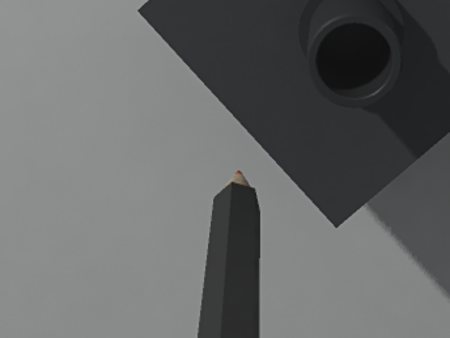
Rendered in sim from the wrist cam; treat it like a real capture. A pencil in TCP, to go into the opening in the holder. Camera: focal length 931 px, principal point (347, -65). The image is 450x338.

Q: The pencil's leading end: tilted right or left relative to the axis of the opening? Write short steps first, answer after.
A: Leading end at (238, 172)
30 mm back along its center line: (233, 263)
If it were straight, that would be at (216, 254)
The difference has a component of 17.3 px right
At about 7.6 px/mm, that's 17.3 / 7.6 = 2.3 mm
Its tail end leans asin(2.3 / 30) = 4° that way, so its leading end points left
So: Left
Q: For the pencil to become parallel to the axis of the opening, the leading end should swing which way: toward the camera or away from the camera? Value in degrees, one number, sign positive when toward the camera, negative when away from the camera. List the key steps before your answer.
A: If it were straight, the pencil would be seen about 21° from end-on
It's seen about 23° from end-on
Its tail end leans 23 - 21 = 2° away from the camera, so its leading end points toward the camera
So: -2
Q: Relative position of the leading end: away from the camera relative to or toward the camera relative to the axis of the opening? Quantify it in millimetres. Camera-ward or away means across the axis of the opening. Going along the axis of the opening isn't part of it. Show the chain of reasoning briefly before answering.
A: Leading end at (238, 172), opening at (354, 61)
Gap along the axis ≈ 0.2 mm
Pushed straight in, it lands at (238, 172)
Its miss has a component of 122.6 px away from the camera
Scale that way ≈ 5.98 px/mm
Offset = 122.6 / 5.98 = 20.5 mm
So: Away, 20.5 mm
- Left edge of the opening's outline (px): (317, 57)
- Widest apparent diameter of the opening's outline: 76 px
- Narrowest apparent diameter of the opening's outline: 74 px
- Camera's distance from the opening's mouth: 15.2 cm
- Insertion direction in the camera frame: [-0.02, -0.11, 0.99]
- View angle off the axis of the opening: 14°
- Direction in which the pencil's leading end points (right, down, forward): [-0.09, -0.15, 0.98]
